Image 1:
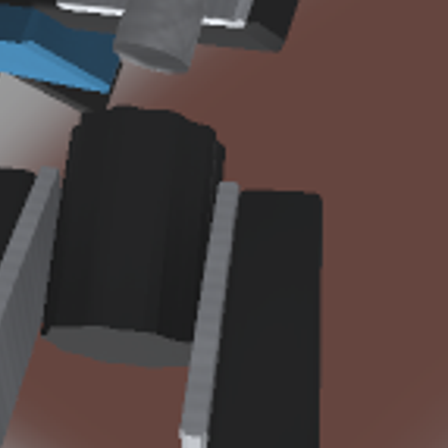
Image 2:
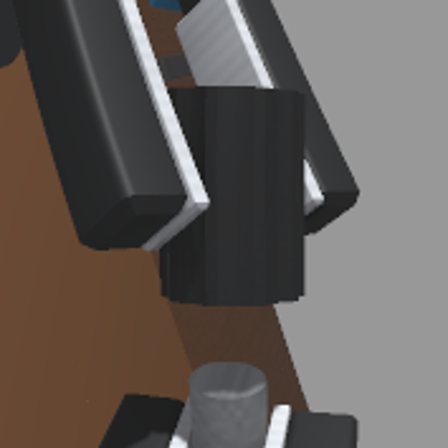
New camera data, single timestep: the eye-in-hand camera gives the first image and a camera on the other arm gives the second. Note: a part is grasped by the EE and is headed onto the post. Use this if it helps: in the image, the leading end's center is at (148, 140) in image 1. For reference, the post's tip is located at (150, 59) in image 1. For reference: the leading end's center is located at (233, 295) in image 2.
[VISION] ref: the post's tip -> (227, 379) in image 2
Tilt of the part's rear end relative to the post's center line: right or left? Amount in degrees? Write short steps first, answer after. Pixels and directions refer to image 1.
Leading end at (148, 140)
20 mm back along its center line: (127, 319)
If it were straight, that would be at (101, 319)
The difference has a component of 24.9 px right
At about 9.99 px/mm, that's 24.9 / 9.99 = 2.5 mm
Its rear end leans asin(2.5 / 20) = 7° that way, so its leading end points left
Answer: 7 degrees right
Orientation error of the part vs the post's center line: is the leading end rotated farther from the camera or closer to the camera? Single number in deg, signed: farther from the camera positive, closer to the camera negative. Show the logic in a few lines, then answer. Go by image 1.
If it were straight, the part would be seen about 79° from end-on
It's seen about 66° from end-on
Its rear end leans 79 - 66 = 13° closer to the camera, so its leading end points farther from the camera
Answer: 13
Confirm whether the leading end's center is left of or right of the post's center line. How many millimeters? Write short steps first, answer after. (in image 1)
Leading end at (148, 140), post at (150, 59)
Gap along the axis ≈ 9.4 mm
Pushed straight on, it lands at (171, 60)
Its miss has a component of 19.9 px right
Scale that way ≈ 9.04 px/mm
Offset = 19.9 / 9.04 = 2.2 mm
Answer: 2.2 mm right
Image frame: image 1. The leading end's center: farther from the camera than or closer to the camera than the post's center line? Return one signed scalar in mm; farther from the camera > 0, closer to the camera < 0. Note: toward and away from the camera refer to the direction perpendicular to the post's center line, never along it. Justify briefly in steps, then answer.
Image 1: leading end at (148, 140), post at (150, 59)
Image 2: leading end at (233, 295), post at (227, 379)
Let g be the gap along the axis, d the offset away from image 1's camera, and s the offset to the right in image 1
s ≈ 2.2 mm
In image 1 it looks 8.5 mm out along the axis: 0.96 g + 0.27 d = 8.5
In image 2 it looks 9.6 mm out along the axis: 0.87 g - 0.41 d + 0.25 s = 9.6
Solving: g = 9.4 mm, d = -2.1 mm
Answer: -2.1
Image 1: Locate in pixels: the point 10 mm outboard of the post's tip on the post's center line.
(126, 143)
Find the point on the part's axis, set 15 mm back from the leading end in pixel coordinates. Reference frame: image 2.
(232, 163)
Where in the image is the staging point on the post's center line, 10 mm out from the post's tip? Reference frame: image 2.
(225, 300)
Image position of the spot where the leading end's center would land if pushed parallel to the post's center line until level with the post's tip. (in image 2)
(234, 367)
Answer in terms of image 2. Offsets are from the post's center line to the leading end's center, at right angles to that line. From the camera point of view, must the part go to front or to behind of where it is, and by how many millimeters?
To front, 2.9 mm
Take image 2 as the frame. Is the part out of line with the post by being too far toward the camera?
No
